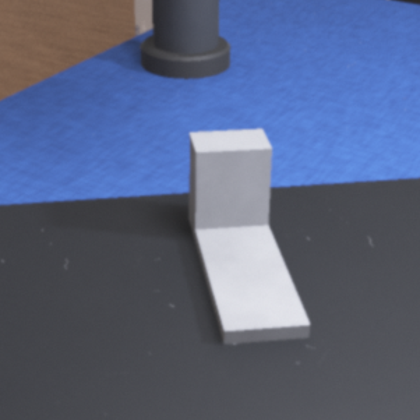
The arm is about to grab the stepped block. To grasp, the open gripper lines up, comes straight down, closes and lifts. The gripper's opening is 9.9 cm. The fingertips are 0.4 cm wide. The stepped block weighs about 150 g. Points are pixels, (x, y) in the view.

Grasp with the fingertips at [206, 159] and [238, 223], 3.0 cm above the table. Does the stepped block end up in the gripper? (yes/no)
yes
